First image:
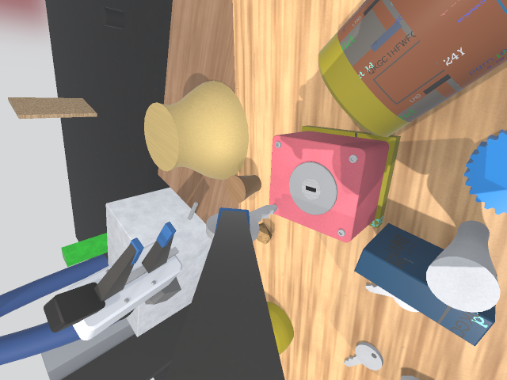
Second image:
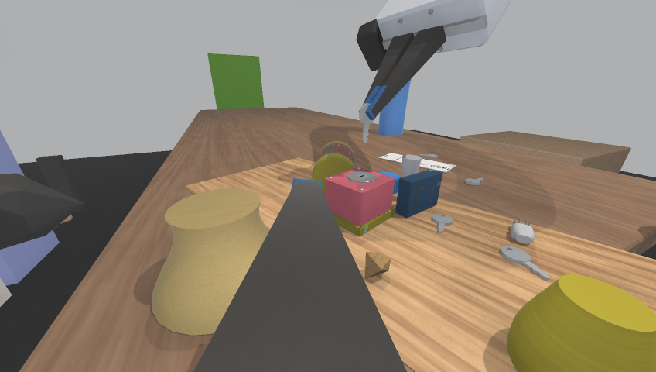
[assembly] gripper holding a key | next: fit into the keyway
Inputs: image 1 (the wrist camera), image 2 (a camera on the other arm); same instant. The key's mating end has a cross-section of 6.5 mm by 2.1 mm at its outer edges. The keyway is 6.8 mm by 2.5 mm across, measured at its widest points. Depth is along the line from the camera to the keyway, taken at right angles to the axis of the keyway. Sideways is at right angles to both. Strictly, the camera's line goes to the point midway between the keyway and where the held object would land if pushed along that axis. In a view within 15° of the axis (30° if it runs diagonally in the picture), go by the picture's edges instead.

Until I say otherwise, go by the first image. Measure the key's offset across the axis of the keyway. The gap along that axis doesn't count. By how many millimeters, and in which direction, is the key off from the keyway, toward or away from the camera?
2.0 mm toward the camera
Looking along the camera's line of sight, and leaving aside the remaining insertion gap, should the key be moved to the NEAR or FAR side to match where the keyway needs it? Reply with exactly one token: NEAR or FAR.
FAR
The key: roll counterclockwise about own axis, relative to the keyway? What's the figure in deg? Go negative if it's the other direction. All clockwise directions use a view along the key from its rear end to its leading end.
-5
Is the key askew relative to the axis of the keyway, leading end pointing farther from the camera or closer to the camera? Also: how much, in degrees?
farther, 3°
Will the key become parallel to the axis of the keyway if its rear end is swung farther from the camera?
yes
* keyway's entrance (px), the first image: (310, 189)
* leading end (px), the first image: (275, 207)
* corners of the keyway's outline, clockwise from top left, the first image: (305, 185), (316, 188), (315, 192), (305, 189)
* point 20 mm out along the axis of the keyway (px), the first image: (290, 198)
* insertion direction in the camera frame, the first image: [0.67, -0.22, 0.71]
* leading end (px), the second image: (365, 143)
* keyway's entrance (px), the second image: (361, 176)
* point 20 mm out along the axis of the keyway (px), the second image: (363, 158)
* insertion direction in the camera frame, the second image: [0.00, 0.92, 0.38]
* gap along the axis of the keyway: 3.57 cm
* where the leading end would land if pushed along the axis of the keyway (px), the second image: (363, 175)
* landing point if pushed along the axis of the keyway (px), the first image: (314, 190)
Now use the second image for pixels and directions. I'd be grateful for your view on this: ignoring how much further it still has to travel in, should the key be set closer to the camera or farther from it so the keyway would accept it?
closer
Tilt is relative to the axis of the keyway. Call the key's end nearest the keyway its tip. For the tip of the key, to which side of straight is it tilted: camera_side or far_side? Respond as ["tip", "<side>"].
["tip", "camera_side"]
